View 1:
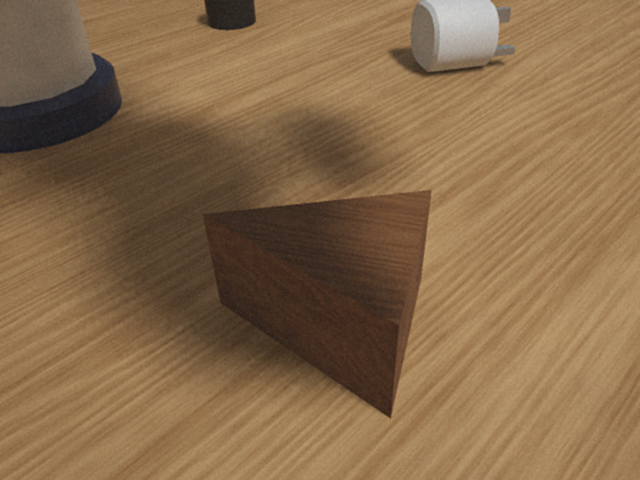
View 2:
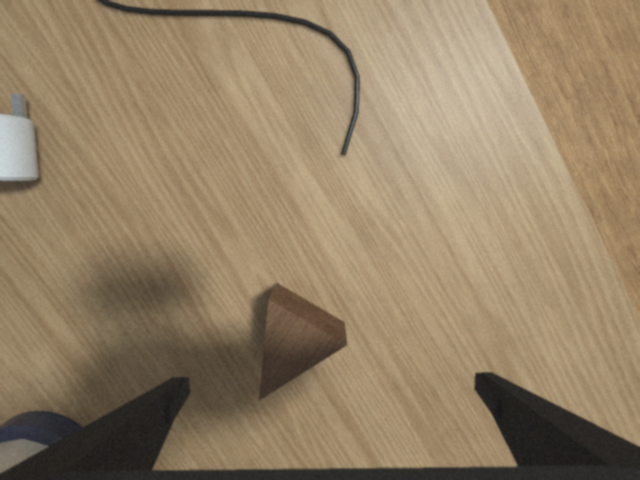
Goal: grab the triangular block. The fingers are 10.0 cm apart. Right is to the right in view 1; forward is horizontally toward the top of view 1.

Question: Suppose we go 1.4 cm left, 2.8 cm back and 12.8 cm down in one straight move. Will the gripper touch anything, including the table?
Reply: Yes
